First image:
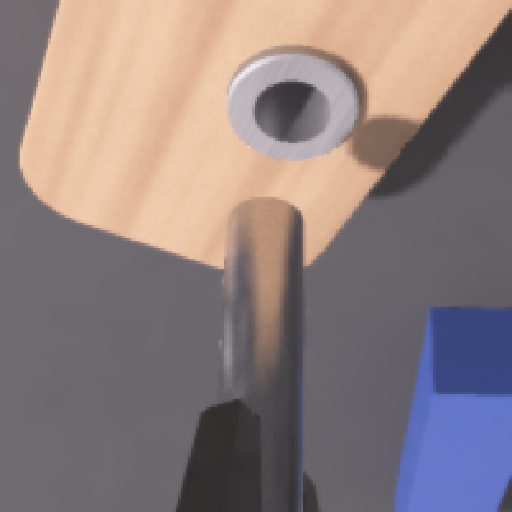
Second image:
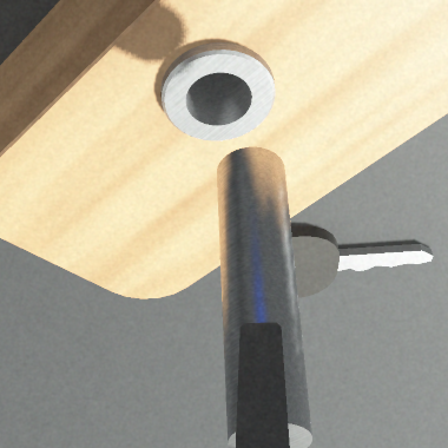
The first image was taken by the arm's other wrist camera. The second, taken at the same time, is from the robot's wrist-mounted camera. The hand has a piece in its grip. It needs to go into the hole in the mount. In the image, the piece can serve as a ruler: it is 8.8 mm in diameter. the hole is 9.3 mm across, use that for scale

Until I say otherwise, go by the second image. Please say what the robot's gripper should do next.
Swing the piece's tail end 3° right, pivoting on its tip. Shift the piece 3.0 mm left and 1.1 mm farther from the camera. Then push it straight in.

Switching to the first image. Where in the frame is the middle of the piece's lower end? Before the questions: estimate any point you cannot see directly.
[265, 224]

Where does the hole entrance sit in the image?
[292, 113]

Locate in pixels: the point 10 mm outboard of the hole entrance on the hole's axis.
[287, 174]

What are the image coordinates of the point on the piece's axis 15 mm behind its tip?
[262, 331]

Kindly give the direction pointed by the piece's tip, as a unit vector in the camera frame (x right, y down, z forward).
[0.04, -0.86, 0.50]

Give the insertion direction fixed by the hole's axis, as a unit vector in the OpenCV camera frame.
[0.08, -0.87, 0.48]

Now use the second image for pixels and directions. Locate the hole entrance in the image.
[218, 100]

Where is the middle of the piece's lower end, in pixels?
[250, 172]

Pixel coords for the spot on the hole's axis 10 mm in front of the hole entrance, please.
[224, 151]

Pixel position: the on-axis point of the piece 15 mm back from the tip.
[257, 264]

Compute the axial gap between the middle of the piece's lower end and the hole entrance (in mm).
15.5

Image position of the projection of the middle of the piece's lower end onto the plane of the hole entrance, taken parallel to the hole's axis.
[239, 90]

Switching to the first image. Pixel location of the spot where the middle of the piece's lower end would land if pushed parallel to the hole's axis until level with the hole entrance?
[274, 128]
